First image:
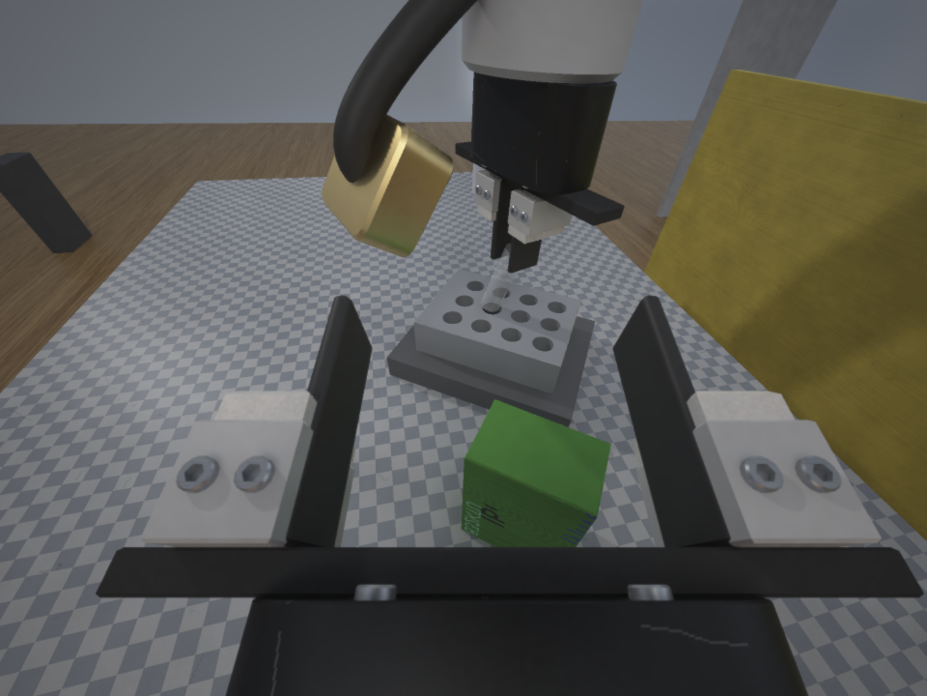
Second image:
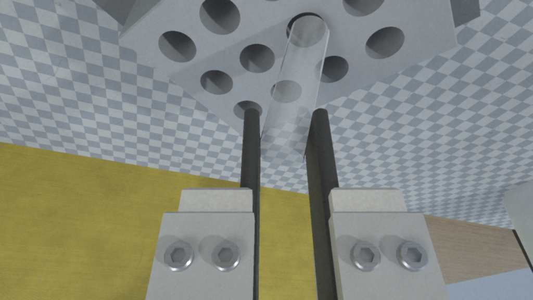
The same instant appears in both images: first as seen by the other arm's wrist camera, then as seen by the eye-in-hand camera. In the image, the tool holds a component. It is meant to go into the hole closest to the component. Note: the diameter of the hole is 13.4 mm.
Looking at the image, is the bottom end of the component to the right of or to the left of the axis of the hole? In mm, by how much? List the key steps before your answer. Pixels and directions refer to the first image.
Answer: Tip at (489, 305), hole at (492, 308)
Gap along the axis ≈ 1.8 mm
Pushed straight in, it lands at (489, 308)
Its miss has a component of 2.7 px to the left
Scale that way ≈ 1.44 px/mm
Offset = 2.7 / 1.44 = 1.9 mm
So: left, 1.9 mm

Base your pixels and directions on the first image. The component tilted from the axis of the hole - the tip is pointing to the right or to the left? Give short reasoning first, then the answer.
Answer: Tip at (489, 305)
30 mm back along its center line: (505, 272)
If it were straight, that would be at (492, 267)
The difference has a component of 12.5 px to the right
At about 1.59 px/mm, that's 12.5 / 1.59 = 7.9 mm
Its rear end leans asin(7.9 / 30) = 15° that way, so its tip points to the left
So: left
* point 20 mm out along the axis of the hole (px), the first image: (494, 284)
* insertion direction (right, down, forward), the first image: [-0.04, 0.72, 0.69]
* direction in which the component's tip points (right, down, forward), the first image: [-0.29, 0.61, 0.74]
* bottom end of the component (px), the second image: (310, 30)
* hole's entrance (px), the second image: (305, 30)
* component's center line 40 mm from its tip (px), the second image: (286, 131)
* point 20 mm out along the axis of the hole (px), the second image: (310, 69)
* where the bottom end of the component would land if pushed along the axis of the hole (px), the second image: (310, 27)

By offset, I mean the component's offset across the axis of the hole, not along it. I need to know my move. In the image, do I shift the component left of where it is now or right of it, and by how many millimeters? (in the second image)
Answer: Left of it, 1.6 mm

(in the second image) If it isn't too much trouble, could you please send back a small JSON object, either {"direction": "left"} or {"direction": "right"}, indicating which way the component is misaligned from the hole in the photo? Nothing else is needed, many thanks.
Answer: {"direction": "right"}
